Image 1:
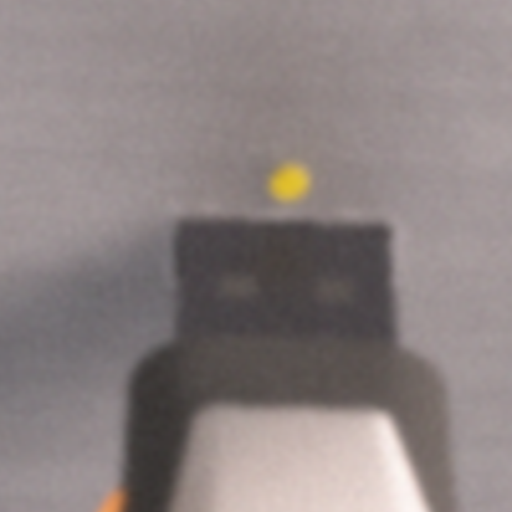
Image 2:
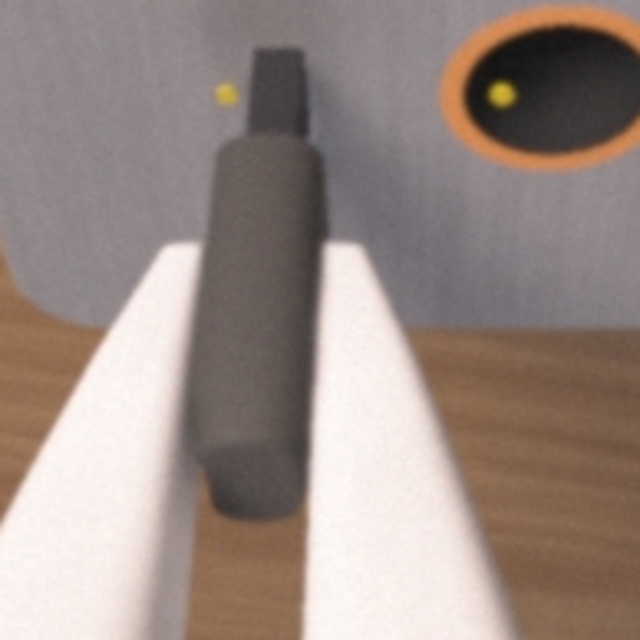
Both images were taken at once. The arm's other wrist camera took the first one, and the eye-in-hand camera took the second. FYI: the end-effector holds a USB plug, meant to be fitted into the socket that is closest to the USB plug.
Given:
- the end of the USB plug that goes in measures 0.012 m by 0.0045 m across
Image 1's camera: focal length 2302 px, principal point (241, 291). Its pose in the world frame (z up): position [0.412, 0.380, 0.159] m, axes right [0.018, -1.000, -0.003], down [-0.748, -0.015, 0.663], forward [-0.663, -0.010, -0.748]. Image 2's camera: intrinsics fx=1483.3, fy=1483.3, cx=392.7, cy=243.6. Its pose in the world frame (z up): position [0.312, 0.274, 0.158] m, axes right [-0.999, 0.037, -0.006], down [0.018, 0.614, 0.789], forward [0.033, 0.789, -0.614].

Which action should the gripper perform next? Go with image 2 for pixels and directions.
It's lined up and straight, so slide it straight in.
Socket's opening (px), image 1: (283, 252)
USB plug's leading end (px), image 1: (283, 252)
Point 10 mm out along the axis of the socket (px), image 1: (285, 373)
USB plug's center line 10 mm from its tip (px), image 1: (285, 373)
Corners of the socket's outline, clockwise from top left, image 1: (175, 215), (394, 223), (387, 288), (173, 280)
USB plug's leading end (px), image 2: (280, 94)
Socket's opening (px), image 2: (282, 93)
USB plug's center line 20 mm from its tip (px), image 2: (268, 262)
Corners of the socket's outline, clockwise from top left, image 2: (251, 47), (304, 47), (311, 137), (262, 137)
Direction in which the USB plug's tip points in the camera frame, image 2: [0.01, -0.79, 0.61]
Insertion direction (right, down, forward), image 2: [0.01, -0.79, 0.61]
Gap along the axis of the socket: 0.2 mm
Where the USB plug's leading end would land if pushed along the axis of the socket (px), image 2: (281, 93)
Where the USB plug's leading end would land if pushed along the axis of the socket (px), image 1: (283, 250)
